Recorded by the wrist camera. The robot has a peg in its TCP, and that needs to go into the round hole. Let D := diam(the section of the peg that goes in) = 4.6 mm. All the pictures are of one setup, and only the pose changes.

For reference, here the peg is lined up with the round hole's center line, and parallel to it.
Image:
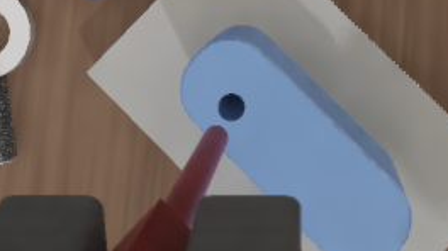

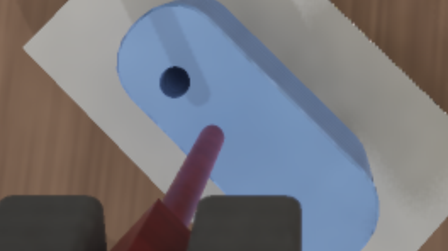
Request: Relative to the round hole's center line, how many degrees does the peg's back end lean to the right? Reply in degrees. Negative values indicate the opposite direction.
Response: 0.6
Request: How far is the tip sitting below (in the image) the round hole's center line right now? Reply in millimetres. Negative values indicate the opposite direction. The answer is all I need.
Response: 8.7
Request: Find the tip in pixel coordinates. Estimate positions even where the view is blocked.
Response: [211, 138]
